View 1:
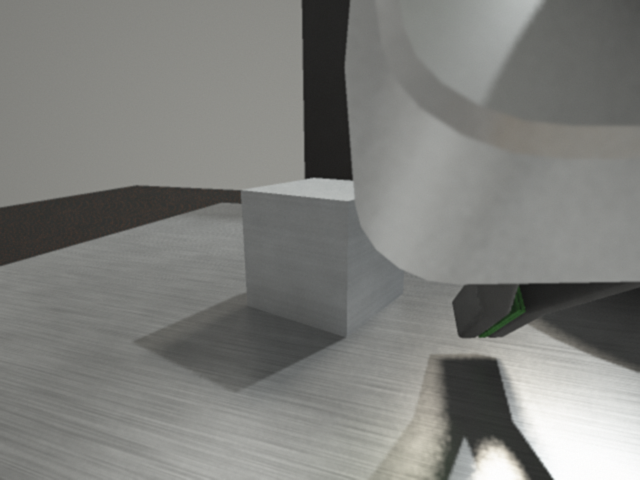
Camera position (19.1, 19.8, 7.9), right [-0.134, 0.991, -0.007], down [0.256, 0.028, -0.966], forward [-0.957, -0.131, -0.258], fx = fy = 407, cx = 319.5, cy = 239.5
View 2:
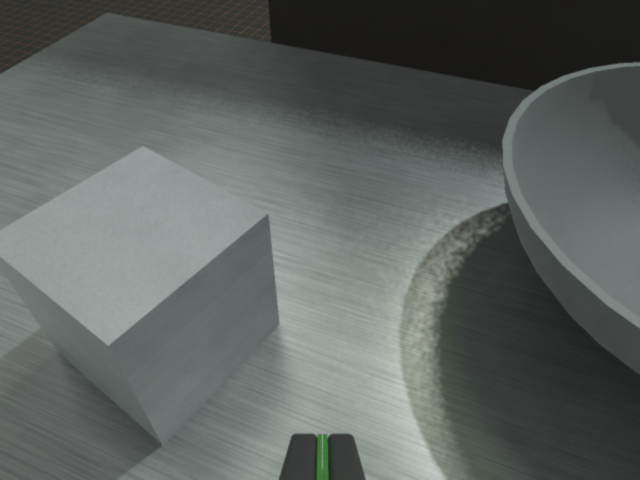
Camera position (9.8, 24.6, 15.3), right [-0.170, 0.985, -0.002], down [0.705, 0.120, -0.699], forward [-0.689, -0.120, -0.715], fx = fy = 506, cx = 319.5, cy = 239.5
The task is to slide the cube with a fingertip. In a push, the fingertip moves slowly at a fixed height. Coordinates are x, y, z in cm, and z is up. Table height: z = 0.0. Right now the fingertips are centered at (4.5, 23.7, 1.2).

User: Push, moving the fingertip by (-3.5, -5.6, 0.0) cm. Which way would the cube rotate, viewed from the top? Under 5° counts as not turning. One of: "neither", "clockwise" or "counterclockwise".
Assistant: neither
